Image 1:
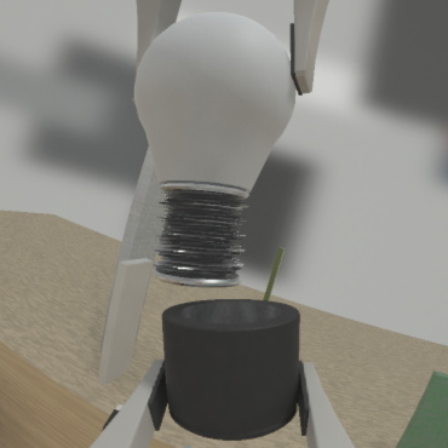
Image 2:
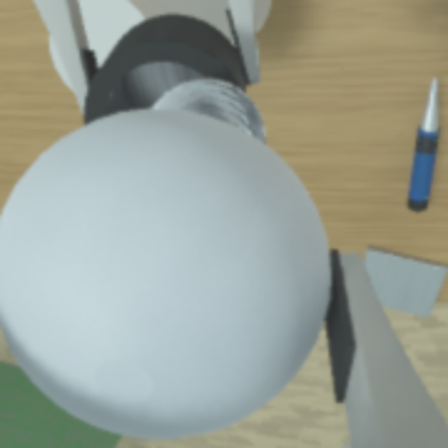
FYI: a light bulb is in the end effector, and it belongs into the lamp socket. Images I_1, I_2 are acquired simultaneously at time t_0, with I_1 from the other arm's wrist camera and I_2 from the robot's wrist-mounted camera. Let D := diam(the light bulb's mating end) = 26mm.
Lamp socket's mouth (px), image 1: [230, 311]
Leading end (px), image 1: [197, 280]
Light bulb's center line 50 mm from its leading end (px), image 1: [213, 107]
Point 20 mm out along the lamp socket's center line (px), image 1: [230, 238]
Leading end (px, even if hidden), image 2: [207, 132]
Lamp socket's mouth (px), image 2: [164, 120]
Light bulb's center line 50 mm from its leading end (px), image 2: [167, 254]
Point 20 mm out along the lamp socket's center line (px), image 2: [155, 154]
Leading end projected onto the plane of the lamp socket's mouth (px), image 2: [208, 119]
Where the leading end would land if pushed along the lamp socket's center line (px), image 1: [197, 308]
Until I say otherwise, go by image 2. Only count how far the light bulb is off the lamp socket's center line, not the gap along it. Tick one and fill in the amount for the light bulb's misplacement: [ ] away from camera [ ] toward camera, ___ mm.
Toward camera, 2 mm
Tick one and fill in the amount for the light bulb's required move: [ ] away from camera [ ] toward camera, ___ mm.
Away from camera, 2 mm
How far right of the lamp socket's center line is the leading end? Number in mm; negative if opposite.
10
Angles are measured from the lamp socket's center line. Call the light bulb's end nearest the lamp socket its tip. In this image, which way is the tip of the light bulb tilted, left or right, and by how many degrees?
Right, 5 degrees
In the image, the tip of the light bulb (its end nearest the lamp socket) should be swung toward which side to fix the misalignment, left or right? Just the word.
left
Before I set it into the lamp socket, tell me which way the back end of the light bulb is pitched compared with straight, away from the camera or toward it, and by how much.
Away from the camera by 2°
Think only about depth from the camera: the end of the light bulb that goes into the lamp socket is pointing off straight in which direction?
Toward the camera
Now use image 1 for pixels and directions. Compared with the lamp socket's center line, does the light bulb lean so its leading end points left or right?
Left
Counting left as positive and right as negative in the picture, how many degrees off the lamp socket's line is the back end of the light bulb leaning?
-5°
